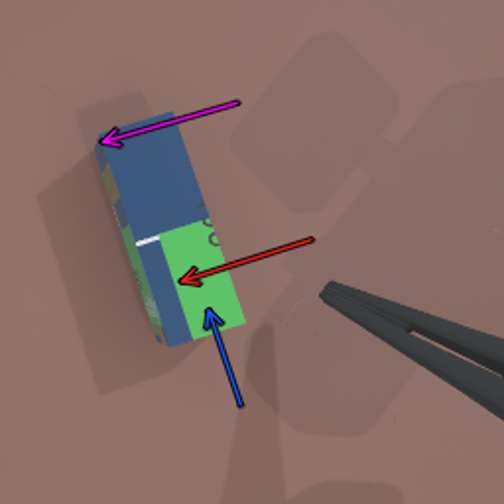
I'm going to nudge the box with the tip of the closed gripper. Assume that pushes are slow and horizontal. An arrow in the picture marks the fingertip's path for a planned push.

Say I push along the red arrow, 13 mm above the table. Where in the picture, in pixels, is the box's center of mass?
[164, 230]

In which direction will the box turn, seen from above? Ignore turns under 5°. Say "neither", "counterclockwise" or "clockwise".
clockwise
